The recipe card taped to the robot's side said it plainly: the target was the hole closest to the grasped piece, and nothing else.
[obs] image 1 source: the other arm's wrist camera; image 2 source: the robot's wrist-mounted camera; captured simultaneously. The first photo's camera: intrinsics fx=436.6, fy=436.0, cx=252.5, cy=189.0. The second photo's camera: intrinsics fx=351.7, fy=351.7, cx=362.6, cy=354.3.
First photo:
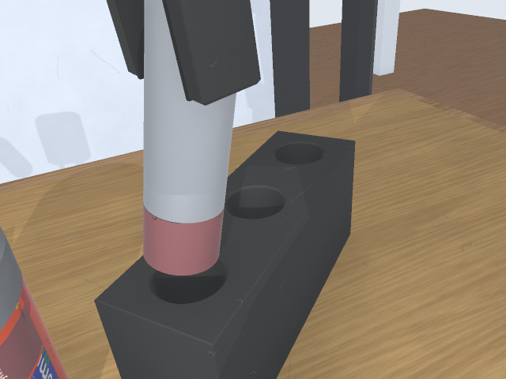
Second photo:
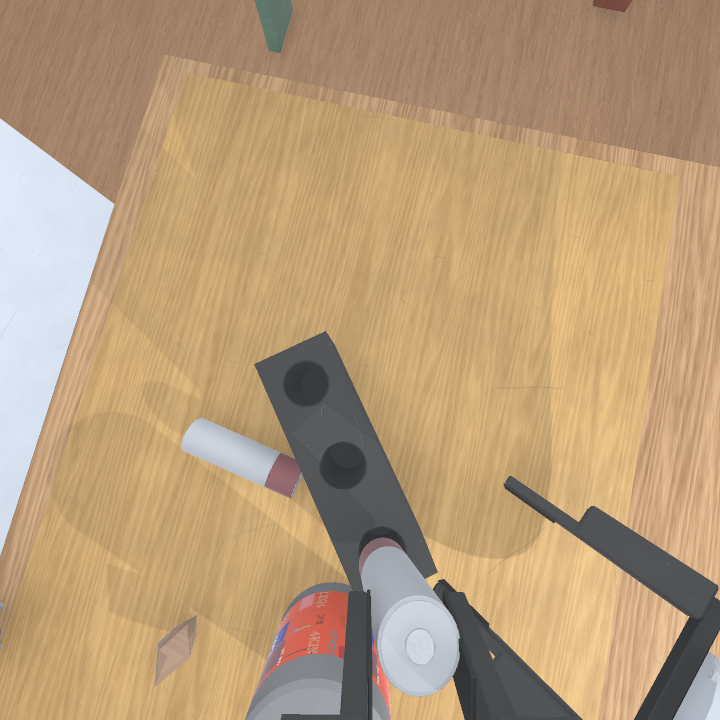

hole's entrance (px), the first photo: [189, 274]
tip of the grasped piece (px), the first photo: [181, 252]
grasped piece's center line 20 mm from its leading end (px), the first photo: [185, 189]
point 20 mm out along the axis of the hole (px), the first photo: [178, 217]
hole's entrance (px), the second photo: [381, 552]
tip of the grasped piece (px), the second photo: [382, 564]
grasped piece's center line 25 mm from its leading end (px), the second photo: [391, 583]
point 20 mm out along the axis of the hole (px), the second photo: [383, 574]
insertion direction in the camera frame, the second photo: [0.01, 0.11, 0.99]
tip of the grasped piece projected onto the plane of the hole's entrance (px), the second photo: [381, 554]
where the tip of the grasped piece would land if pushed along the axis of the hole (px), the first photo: [186, 276]
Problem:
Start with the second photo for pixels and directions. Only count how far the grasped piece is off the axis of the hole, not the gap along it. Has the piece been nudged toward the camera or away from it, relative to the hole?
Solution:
Away from it
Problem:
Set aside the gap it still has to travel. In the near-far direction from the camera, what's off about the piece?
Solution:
It's too far from the camera.
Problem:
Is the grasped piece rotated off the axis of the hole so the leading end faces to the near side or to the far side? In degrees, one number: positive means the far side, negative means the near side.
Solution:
10
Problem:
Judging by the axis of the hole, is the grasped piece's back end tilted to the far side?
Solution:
no
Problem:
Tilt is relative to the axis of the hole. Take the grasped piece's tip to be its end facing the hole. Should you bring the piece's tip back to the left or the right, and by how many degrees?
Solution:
The right, 6°
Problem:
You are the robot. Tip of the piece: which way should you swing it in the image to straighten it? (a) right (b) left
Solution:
a
